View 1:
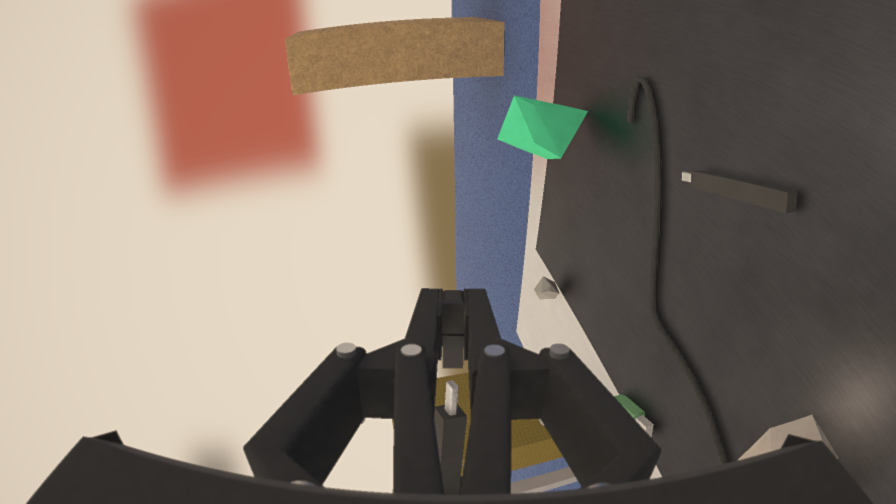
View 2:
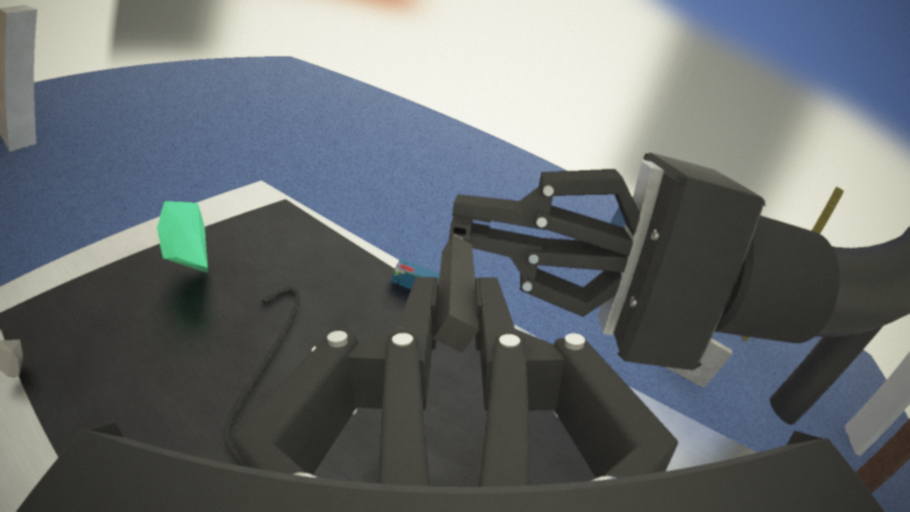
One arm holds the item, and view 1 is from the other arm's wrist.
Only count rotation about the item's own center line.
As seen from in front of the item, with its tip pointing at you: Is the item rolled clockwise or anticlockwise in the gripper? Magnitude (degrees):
30 degrees anticlockwise

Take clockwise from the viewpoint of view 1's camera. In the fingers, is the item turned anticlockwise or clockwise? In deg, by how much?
30 degrees anticlockwise

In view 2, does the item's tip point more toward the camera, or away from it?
Away
